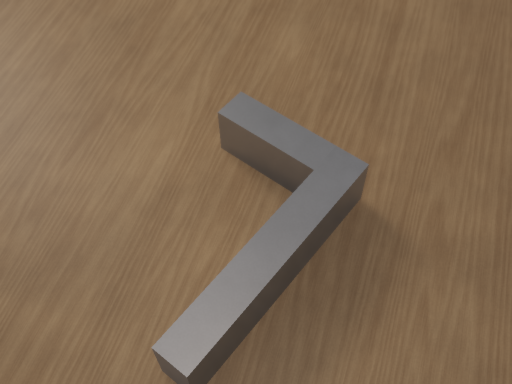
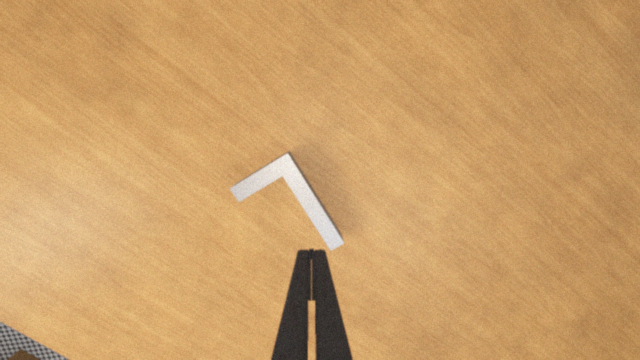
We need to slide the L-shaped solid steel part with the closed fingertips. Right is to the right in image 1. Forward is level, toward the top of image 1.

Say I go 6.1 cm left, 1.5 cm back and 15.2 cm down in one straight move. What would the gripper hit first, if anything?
Nothing
